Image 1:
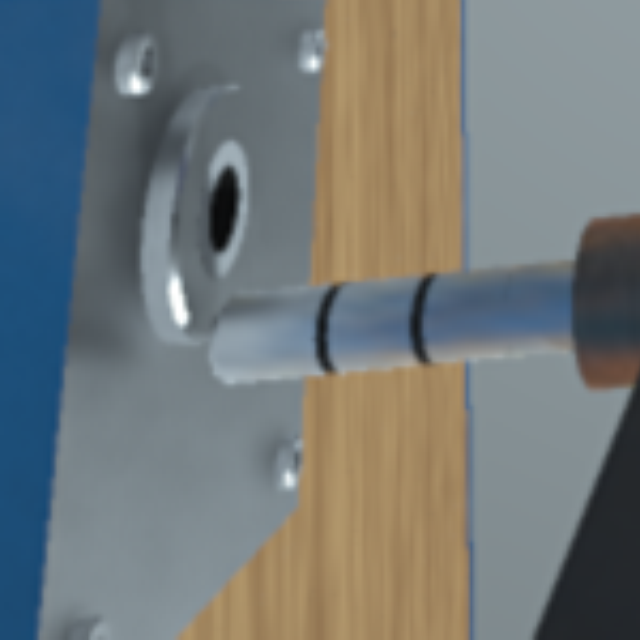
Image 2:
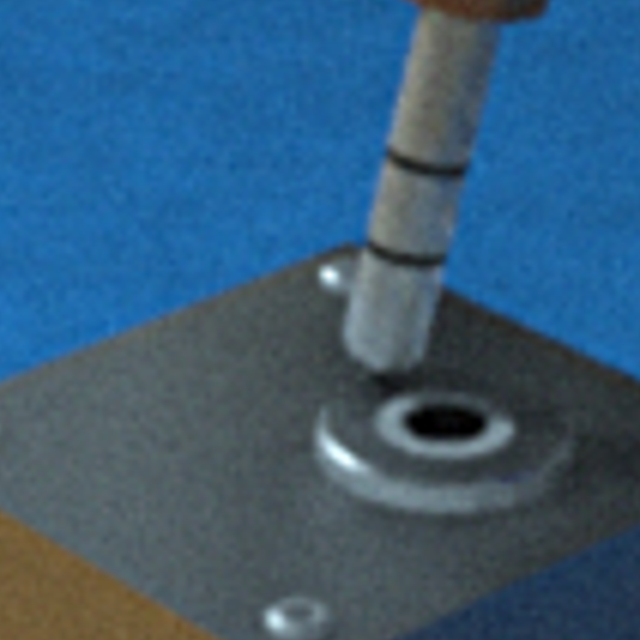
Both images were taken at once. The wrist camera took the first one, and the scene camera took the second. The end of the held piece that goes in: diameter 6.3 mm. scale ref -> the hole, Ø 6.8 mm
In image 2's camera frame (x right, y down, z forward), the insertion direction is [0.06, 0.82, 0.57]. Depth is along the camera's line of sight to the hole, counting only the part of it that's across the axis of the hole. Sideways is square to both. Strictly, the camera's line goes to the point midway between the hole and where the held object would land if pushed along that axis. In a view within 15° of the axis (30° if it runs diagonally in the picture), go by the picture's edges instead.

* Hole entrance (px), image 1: (224, 209)
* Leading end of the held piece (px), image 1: (224, 338)
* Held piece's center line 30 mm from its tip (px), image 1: (595, 302)
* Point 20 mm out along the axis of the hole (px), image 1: (473, 191)
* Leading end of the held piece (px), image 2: (379, 356)
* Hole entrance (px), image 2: (444, 424)
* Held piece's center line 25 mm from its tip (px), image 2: (452, 57)
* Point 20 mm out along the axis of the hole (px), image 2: (463, 189)
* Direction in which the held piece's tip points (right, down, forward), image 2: [-0.12, 0.85, 0.51]
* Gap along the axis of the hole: 1.4 mm
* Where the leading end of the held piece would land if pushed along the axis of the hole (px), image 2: (378, 372)
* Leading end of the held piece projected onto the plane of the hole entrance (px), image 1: (205, 340)
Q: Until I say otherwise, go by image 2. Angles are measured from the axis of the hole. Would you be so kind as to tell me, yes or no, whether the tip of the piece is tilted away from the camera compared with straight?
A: No
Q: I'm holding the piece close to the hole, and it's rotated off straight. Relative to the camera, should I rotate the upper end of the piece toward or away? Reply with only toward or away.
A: toward
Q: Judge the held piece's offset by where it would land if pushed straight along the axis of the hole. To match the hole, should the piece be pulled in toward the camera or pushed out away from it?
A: Pulled in
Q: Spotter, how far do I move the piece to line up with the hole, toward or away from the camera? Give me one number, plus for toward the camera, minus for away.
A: +7.9 mm
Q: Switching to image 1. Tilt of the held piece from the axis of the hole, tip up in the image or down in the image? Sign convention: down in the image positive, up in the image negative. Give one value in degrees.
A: 1
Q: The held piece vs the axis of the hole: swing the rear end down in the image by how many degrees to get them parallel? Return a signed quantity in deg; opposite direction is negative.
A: 1
